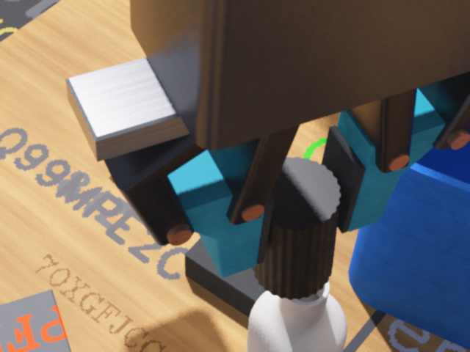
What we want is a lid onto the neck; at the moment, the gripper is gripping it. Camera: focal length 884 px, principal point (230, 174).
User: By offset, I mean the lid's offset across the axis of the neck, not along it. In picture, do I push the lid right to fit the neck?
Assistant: Yes
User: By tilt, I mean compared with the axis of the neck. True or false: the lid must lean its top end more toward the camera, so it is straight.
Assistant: False
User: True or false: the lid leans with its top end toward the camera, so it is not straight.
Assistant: True
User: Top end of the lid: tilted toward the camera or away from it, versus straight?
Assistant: Toward
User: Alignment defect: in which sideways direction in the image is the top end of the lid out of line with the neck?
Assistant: Left
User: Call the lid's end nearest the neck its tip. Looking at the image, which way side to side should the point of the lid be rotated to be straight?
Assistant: Left
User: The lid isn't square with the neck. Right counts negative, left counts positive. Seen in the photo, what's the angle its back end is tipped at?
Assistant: 3.4°
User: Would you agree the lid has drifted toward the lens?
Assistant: Yes
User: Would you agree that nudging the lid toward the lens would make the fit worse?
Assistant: Yes
